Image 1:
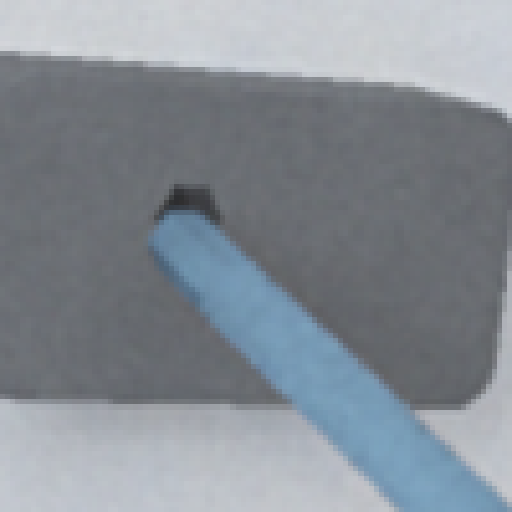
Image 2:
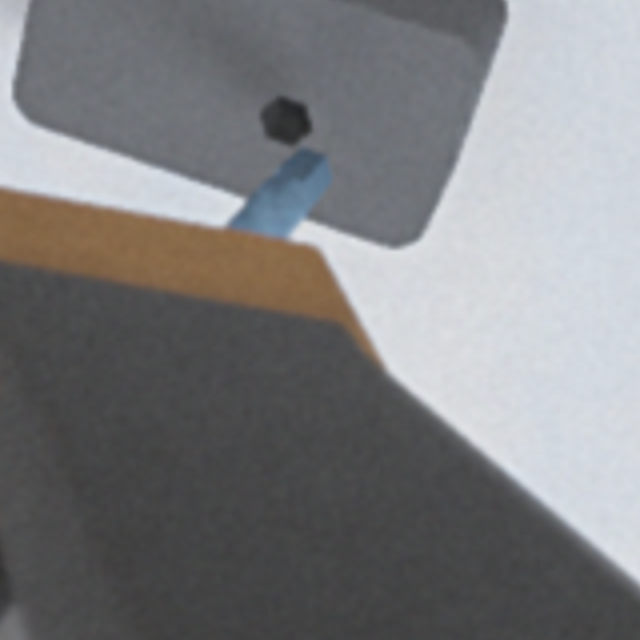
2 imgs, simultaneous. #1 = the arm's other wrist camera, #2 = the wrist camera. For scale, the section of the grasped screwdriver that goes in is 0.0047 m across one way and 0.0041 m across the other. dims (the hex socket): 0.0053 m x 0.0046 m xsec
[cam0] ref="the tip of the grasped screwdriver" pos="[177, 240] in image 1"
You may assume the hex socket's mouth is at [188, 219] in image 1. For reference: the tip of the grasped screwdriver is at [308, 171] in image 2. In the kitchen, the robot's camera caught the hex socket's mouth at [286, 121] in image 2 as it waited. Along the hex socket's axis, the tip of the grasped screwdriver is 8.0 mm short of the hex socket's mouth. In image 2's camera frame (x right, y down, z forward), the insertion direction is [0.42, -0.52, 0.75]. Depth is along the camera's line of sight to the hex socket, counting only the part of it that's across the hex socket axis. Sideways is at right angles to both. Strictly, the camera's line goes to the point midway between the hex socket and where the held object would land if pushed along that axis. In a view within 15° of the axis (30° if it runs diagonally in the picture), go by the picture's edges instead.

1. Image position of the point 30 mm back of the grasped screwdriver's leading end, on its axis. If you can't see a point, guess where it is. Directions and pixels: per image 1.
[368, 425]
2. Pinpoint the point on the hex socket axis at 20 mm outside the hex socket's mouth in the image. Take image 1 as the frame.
[310, 269]
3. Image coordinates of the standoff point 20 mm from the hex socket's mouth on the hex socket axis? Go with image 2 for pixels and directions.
[224, 221]
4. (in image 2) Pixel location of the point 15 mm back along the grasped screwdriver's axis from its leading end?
[269, 217]
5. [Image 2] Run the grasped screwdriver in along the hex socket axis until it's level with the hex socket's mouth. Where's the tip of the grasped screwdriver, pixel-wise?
[330, 132]
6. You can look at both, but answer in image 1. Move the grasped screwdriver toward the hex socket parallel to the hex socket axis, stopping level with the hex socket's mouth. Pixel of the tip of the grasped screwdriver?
[133, 221]
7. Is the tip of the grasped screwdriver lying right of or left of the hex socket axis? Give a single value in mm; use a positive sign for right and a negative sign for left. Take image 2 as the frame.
4.0
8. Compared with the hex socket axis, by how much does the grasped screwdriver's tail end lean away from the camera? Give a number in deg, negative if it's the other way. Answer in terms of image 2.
-11.2
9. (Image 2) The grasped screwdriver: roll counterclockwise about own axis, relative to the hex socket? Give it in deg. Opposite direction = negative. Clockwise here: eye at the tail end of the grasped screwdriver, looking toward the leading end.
0.6
